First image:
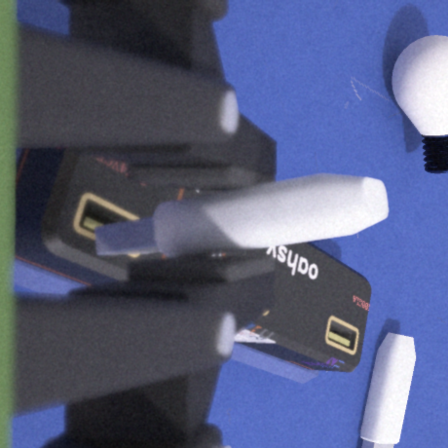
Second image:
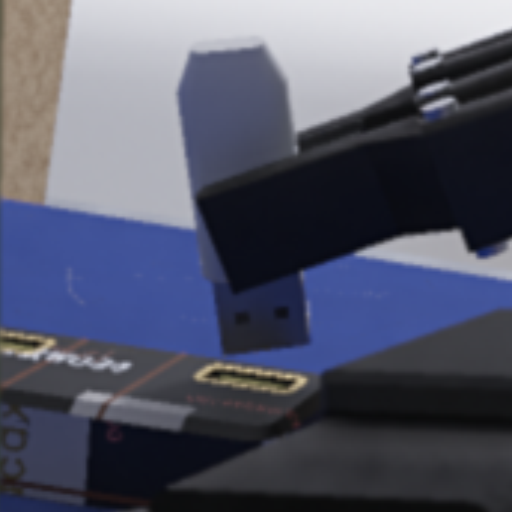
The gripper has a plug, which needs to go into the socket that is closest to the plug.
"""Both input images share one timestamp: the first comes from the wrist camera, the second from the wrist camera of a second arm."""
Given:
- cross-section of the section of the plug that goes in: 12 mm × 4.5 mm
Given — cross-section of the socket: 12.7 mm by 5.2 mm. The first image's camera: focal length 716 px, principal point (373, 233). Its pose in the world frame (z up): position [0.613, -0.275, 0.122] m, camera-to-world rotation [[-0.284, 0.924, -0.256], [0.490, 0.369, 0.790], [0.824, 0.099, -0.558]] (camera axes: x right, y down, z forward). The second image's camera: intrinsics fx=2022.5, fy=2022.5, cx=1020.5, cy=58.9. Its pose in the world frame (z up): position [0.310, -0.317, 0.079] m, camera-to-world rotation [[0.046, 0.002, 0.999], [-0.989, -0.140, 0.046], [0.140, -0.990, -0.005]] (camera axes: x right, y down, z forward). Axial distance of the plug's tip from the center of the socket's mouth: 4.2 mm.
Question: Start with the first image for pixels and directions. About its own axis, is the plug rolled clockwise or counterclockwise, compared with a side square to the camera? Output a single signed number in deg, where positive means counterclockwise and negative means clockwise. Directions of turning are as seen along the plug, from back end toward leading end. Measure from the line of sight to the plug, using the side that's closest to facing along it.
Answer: -6

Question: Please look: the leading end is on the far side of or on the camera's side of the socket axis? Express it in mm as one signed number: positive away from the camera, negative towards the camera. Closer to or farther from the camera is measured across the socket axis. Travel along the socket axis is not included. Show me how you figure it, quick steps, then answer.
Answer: The first image: leading end at (120, 240), socket at (112, 226)
The second image: leading end at (267, 345), socket at (250, 378)
Let g be the gap along the axis, d the offset away from the first image's camera, and s the offset downward in the first image
s ≈ 2.6 mm
In the first image it looks 1.1 mm out along the axis: 0.63 g + 0.78 d - 0.01 s = 1.1
In the second image it looks 4.8 mm out along the axis: 0.94 g - 0.01 d + 0.33 s = 4.8
Solving: g = 4.2 mm, d = -1.9 mm
Answer: -1.9

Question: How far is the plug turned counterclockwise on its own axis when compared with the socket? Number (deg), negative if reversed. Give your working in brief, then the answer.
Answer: Across its leading end, its midline runs from (119, 227) to (122, 254)
Matched to the socket, that would run from (122, 228) to (118, 253)
So it's rolled about 22° counterclockwise
Answer: 22

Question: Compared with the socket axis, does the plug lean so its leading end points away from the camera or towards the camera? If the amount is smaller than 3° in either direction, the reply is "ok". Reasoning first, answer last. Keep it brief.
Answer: If it were straight, the plug would be seen about 40° from end-on
It's seen about 50° from end-on
Its back end leans 50 - 40 = 10° away from the camera, so its leading end points towards the camera
Answer: Towards
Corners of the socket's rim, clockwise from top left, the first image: (86, 197), (144, 225), (136, 253), (77, 226)
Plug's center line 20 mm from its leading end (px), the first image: (224, 223)
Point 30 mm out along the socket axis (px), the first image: (247, 217)
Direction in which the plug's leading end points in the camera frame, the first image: [-0.93, 0.14, 0.35]
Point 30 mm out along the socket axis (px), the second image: (266, 175)
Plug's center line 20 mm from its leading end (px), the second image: (250, 216)
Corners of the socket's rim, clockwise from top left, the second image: (199, 377), (215, 367), (301, 379), (286, 391)
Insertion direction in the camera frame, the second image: [-0.13, 0.98, 0.15]
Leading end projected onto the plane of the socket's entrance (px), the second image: (265, 373)
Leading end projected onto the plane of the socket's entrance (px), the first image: (103, 241)

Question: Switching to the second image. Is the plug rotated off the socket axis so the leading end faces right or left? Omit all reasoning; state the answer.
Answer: Right

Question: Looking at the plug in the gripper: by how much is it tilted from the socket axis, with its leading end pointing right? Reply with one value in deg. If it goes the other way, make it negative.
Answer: 10

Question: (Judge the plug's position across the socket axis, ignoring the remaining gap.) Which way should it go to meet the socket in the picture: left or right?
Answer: Left

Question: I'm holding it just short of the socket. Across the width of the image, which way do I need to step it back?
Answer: To the left.
